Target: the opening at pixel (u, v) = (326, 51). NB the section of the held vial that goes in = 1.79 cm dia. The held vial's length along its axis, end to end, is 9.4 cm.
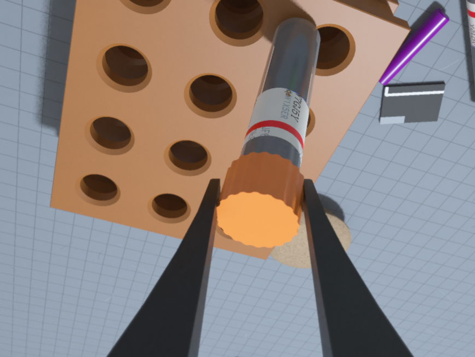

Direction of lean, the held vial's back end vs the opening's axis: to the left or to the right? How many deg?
10° left
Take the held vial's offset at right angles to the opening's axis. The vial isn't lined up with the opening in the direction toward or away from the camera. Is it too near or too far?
Too near
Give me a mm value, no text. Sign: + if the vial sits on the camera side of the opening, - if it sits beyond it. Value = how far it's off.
9
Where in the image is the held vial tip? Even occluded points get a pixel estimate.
[297, 38]
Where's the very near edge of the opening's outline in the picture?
[323, 29]
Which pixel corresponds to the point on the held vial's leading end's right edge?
[317, 35]
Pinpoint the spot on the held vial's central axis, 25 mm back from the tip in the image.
[289, 74]
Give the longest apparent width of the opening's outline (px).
48
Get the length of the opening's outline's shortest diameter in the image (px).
42
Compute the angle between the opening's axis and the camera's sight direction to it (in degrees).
29
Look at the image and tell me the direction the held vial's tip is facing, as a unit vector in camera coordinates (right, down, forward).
[0.17, -0.72, 0.67]
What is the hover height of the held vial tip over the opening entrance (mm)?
1
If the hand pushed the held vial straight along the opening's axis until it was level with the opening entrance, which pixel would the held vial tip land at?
[297, 36]
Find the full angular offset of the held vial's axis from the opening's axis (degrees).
10
